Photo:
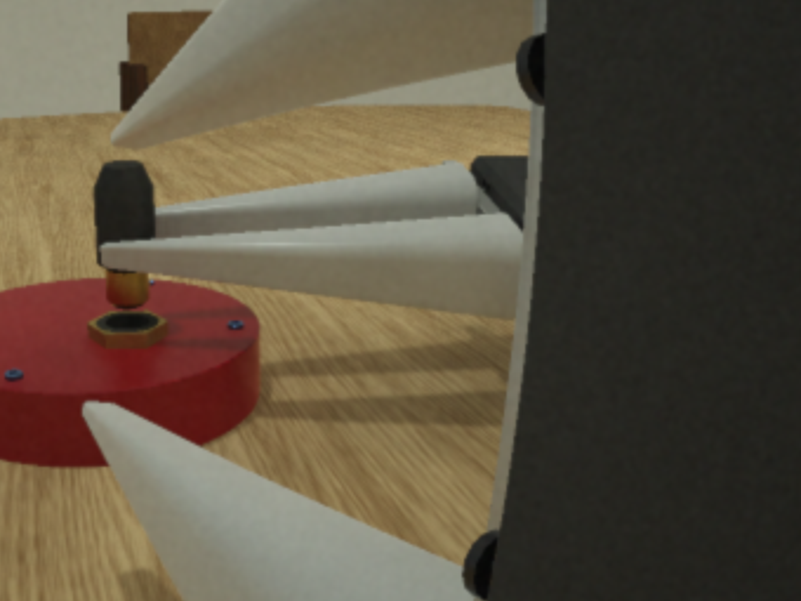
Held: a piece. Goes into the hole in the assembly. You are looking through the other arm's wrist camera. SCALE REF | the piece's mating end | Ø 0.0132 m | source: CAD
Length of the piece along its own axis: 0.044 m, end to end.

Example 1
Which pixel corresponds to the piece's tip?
(128, 304)
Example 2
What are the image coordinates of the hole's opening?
(127, 321)
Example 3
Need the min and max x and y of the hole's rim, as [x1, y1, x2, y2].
[105, 314, 149, 329]
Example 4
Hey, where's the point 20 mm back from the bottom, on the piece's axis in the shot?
(125, 241)
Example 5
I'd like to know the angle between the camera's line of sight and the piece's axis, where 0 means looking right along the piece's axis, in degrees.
69.0
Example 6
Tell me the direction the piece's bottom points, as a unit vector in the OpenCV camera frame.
[0.02, 0.94, 0.34]
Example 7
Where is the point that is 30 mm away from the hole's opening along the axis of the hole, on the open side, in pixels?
(123, 225)
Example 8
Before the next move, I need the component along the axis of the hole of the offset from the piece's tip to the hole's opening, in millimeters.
4.5
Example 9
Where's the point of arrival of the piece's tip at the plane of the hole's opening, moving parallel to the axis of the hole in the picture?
(128, 317)
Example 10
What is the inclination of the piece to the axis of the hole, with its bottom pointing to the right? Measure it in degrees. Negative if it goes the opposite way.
0.0
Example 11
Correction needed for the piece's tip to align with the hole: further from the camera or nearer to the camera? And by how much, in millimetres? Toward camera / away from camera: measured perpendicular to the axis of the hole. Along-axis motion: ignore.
3.7 mm nearer
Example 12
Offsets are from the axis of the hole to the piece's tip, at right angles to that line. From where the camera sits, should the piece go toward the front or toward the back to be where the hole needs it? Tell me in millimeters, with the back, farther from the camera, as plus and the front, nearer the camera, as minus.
-3.7 mm
